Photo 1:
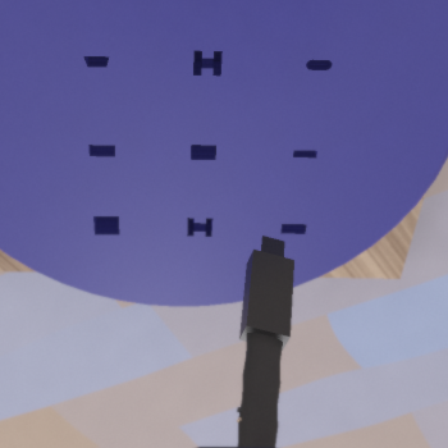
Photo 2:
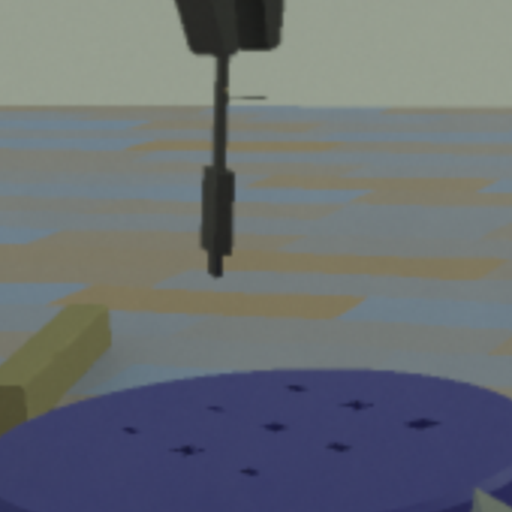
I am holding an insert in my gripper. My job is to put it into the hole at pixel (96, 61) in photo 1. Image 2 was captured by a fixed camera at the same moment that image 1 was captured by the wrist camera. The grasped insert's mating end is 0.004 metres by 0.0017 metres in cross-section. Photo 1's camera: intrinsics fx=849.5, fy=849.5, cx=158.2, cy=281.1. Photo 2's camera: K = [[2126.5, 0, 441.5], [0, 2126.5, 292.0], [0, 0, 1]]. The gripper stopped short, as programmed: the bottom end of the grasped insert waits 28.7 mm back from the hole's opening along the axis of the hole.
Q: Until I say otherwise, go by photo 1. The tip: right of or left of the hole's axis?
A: right

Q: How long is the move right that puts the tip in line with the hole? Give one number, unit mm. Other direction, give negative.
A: -30.7

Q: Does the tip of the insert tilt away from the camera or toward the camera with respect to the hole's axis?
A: toward

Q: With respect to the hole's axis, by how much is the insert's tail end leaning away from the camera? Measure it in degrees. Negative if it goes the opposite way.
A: 2

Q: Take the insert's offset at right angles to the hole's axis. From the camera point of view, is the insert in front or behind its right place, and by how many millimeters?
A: Behind, 16.4 mm

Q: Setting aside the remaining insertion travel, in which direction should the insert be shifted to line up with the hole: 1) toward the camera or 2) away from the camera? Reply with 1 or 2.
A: 1

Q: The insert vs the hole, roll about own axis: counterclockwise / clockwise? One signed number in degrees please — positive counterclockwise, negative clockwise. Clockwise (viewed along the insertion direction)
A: -13

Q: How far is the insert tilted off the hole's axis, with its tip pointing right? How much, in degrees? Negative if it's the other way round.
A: 7
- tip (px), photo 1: [271, 241]
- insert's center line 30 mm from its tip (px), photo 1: [260, 389]
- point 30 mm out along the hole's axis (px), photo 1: [81, 167]
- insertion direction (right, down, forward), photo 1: [0.03, -0.72, 0.69]
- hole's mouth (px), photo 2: [250, 471]
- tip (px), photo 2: [215, 275]
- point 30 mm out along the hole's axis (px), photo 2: [238, 306]
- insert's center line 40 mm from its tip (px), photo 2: [222, 66]
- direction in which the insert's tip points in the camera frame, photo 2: [-0.06, 0.96, 0.27]
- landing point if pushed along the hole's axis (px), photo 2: [225, 420]
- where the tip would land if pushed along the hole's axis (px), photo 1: [262, 138]
